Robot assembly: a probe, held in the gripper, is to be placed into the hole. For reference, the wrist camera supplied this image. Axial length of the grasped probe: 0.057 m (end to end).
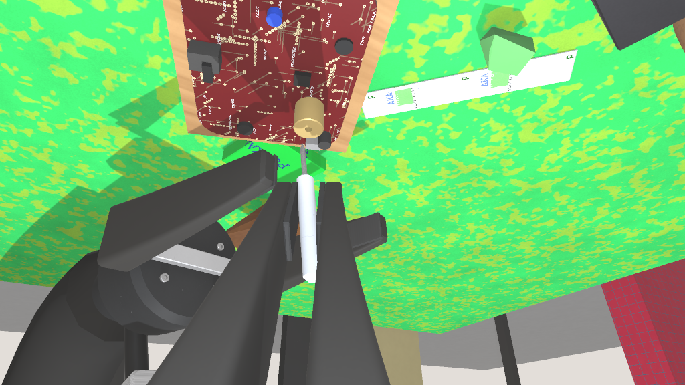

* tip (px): (302,143)
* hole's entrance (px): (308,129)
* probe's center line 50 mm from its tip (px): (311,261)
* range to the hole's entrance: 16.6 cm
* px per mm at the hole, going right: 2.5
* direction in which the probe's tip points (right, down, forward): [-0.11, -0.84, 0.53]
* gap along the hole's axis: 8.4 mm
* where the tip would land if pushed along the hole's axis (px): (303,127)
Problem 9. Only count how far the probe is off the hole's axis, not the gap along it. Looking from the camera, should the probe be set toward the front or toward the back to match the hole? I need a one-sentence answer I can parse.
It should be set toward the back.
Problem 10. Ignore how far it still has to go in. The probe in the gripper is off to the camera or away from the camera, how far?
To the camera, 1.3 mm.
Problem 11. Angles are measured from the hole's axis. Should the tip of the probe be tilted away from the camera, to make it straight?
No
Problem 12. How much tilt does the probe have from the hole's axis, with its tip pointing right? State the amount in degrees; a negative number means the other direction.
-6
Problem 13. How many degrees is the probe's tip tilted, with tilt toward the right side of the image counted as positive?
-6°
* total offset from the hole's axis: 2.5 mm
